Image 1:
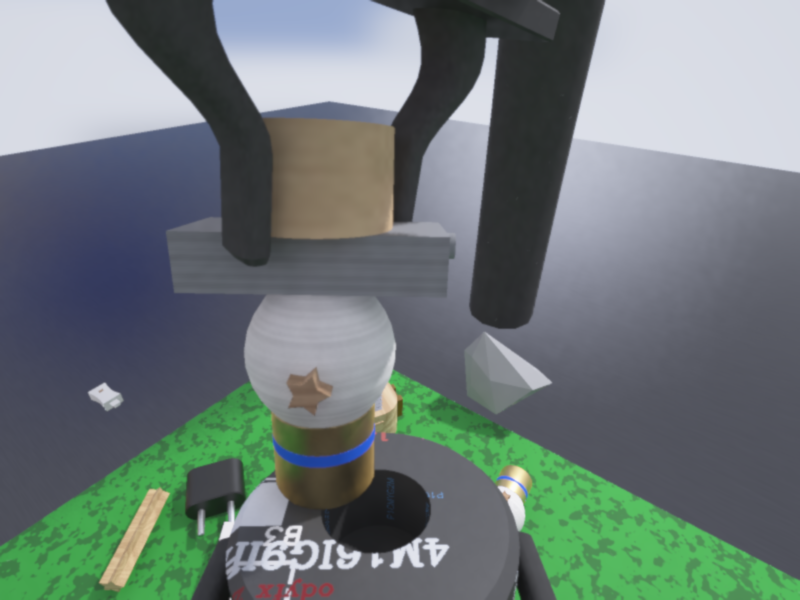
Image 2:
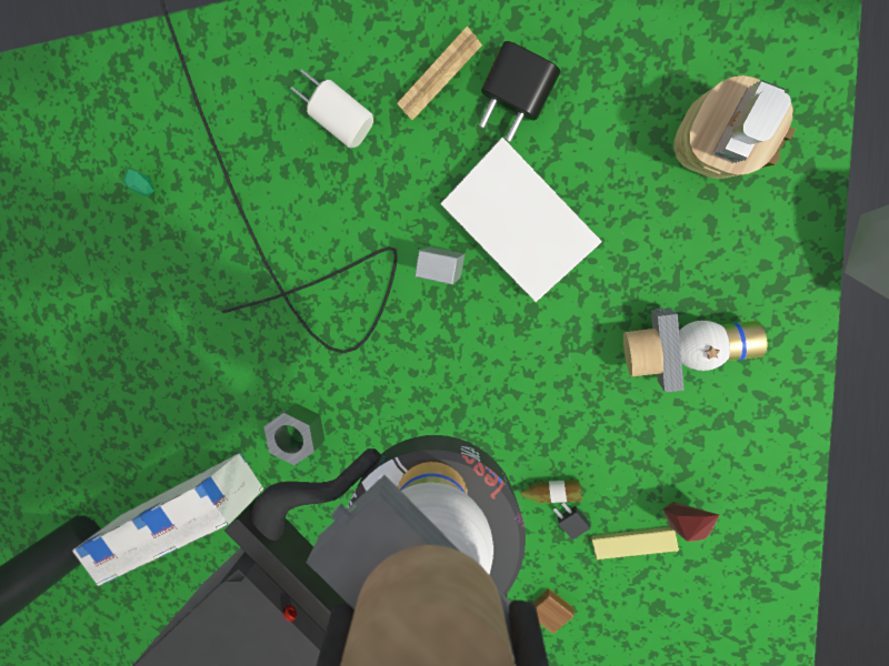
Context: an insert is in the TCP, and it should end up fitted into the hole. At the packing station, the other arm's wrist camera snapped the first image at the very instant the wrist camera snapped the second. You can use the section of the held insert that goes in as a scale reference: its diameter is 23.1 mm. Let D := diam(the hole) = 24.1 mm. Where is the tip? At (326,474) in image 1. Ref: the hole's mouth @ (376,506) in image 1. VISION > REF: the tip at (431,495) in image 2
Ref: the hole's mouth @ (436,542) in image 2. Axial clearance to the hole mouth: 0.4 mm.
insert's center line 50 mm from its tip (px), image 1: (319,272)
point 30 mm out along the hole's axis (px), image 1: (374,385)
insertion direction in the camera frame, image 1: [0.00, 0.95, 0.31]
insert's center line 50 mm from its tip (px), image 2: (429,587)
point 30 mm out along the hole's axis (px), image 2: (433,597)
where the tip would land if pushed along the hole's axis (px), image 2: (431,495)
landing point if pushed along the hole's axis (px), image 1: (326,476)

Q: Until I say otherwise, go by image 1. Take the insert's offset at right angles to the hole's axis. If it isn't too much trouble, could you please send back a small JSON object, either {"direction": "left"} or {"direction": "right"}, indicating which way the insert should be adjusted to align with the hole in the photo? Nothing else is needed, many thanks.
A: {"direction": "right"}

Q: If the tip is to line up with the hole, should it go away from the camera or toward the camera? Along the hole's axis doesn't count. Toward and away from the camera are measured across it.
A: toward

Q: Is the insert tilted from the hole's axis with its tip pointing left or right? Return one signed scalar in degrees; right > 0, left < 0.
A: -1

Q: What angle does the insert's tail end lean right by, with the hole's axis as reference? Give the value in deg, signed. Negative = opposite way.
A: 1

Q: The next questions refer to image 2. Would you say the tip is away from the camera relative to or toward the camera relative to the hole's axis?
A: toward
